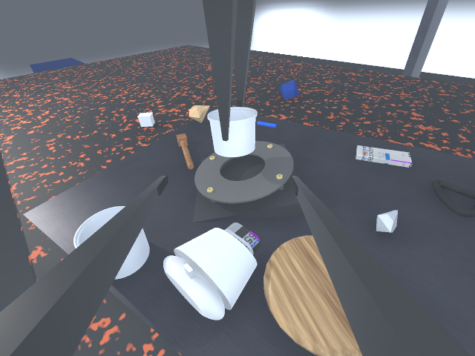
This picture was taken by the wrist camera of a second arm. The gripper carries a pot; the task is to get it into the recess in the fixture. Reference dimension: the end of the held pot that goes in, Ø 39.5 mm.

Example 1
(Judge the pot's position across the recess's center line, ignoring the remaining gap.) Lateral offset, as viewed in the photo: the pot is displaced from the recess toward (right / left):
Left
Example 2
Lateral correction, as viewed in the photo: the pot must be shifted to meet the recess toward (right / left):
Right
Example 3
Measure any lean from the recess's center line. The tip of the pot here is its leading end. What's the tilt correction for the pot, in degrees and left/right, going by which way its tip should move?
9.0° right
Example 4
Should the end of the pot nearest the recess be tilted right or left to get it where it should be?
right
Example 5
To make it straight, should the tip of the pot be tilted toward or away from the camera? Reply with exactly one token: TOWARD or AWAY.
AWAY
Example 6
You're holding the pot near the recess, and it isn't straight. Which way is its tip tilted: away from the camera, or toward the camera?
toward
